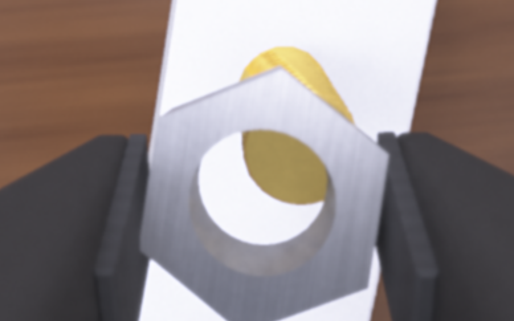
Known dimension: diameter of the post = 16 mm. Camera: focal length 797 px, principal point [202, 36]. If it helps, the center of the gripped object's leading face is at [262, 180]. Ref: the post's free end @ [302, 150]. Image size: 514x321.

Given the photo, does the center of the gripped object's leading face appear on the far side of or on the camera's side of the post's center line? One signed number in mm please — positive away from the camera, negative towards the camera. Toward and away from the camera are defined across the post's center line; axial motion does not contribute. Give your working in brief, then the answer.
Leading end at [262, 180], post at [302, 150]
Gap along the axis ≈ 2.3 mm
Pushed straight on, it lands at [261, 174]
Its miss has a component of 15.0 px away from the camera
Scale that way ≈ 7.41 px/mm
Offset = 15.0 / 7.41 = 2.0 mm
Final answer: 2.0
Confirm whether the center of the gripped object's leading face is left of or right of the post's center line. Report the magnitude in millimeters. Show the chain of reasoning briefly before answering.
Leading end at [262, 180], post at [302, 150]
Gap along the axis ≈ 2.3 mm
Pushed straight on, it lands at [261, 174]
Its miss has a component of 44.3 px left
Scale that way ≈ 7.71 px/mm
Offset = 44.3 / 7.71 = 5.7 mm
Final answer: Left, 5.7 mm
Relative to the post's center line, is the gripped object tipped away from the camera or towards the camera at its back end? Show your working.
Leading end at [262, 180]
10 mm back along its center line: [262, 196]
If it were straight, that would be at [266, 209]
The difference has a component of 14.0 px towards the camera
At about 8.31 px/mm, that's 14.0 / 8.31 = 1.7 mm
Its back end leans asin(1.7 / 10) = 10° that way, so its leading end points away from the camera
Final answer: Towards
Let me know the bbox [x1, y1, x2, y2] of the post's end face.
[246, 95, 358, 203]
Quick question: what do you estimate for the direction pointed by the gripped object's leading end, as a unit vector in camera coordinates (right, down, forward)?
[0.08, 0.00, 1.00]
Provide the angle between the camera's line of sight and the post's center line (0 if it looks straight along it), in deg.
18 deg
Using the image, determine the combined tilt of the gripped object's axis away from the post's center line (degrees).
10 deg
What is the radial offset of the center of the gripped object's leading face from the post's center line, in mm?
6.1 mm
